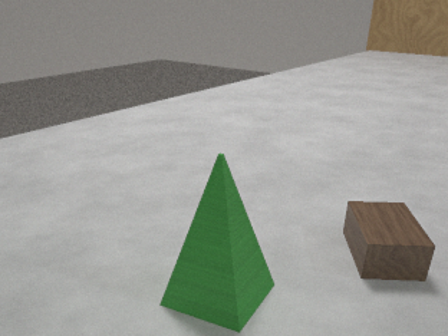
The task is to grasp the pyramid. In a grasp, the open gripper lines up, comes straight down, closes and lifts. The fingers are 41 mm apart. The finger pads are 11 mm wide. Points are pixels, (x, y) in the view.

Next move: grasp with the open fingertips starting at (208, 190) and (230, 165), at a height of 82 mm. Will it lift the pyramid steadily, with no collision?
Yes
